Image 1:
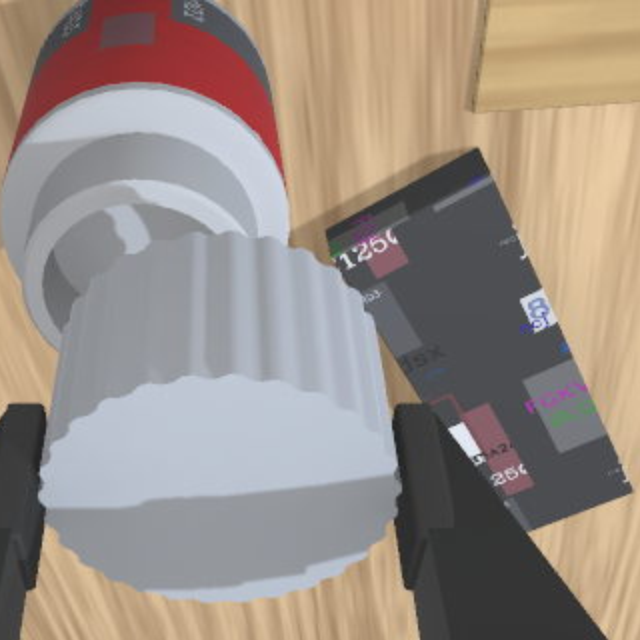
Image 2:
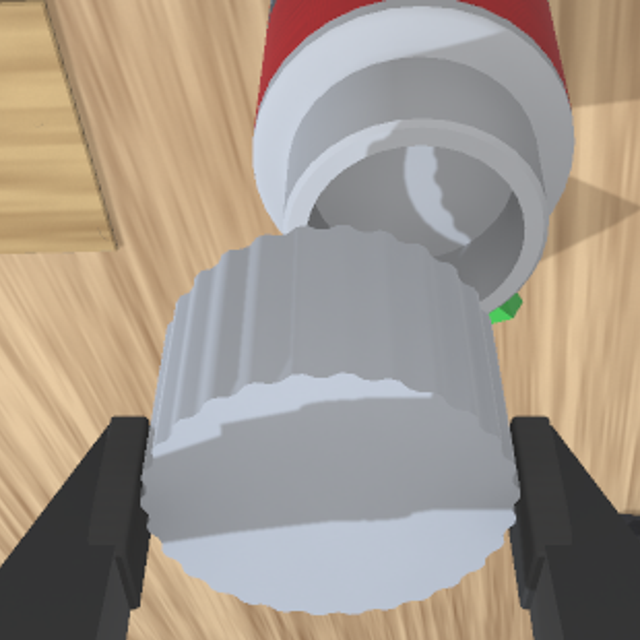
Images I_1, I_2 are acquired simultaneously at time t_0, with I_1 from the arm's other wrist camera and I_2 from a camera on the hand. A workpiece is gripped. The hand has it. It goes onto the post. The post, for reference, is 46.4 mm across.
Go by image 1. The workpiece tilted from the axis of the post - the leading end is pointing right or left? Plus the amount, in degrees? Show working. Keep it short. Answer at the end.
Leading end at (219, 363)
30 mm back along its center line: (219, 502)
If it were straight, that would be at (225, 493)
The difference has a component of 5.2 px left
At about 6.79 px/mm, that's 5.2 / 6.79 = 0.8 mm
Its tail end leans asin(0.8 / 30) = 2° that way, so its leading end points right
=> 2 degrees right
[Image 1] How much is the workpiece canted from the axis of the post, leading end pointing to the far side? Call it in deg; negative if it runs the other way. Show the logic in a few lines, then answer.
Leading end at (219, 363)
30 mm back along its center line: (219, 502)
If it were straight, that would be at (225, 493)
The difference has a component of 9.7 px to the far side
At about 4.64 px/mm, that's 9.7 / 4.64 = 2.1 mm
Its tail end leans asin(2.1 / 30) = 4° that way, so its leading end points to the near side
=> -4
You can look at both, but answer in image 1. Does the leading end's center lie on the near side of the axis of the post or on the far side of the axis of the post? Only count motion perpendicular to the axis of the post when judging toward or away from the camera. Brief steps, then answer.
Image 1: leading end at (219, 363), post at (142, 293)
Image 2: leading end at (330, 365), post at (414, 241)
Let g be the gap along the axis, d the offset away from image 1's camera, and s the offset to the right in image 1
s ≈ 13.9 mm
In image 1 it looks 10.7 mm out along the axis: 0.57 g + 0.82 d - 0.06 s = 10.7
In image 2 it looks 18.5 mm out along the axis: 0.63 g - 0.77 d - 0.1 s = 18.5
Solving: g = 26.4 mm, d = -4.3 mm
=> Near side
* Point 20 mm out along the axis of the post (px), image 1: (139, 359)
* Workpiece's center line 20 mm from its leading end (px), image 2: (330, 456)
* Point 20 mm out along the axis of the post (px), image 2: (417, 321)
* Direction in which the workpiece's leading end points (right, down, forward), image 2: [0.00, -0.76, 0.65]
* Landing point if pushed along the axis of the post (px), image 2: (334, 257)
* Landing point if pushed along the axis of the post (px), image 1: (215, 275)
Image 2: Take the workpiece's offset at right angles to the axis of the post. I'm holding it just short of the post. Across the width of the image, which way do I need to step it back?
To the right.
